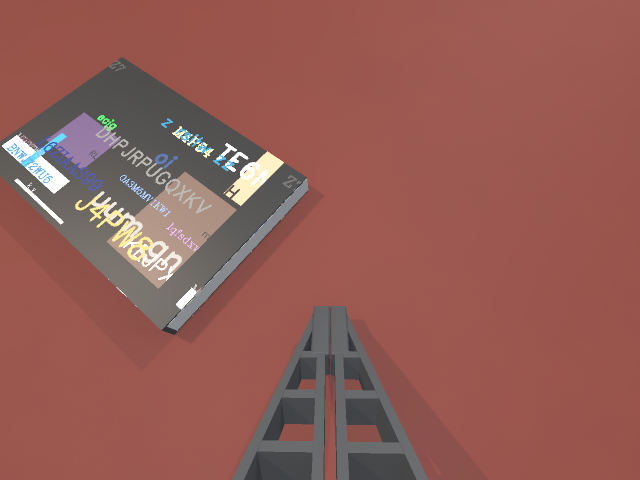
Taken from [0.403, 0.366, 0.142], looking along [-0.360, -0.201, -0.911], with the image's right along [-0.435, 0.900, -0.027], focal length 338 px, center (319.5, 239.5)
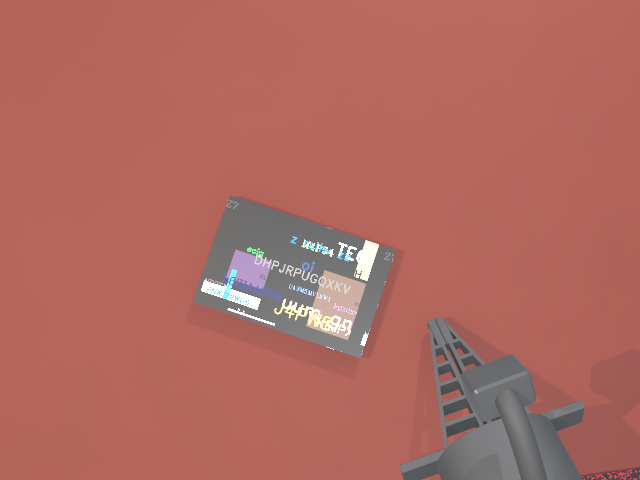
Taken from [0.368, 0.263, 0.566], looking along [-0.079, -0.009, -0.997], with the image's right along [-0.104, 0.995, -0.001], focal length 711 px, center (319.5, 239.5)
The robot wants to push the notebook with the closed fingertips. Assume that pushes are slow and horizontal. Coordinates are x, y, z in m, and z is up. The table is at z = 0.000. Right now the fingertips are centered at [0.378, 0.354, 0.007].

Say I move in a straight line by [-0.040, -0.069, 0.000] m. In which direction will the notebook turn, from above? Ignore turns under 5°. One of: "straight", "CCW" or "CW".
CCW

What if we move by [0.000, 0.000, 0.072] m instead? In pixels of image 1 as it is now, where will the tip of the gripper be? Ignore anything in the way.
[329, 244]
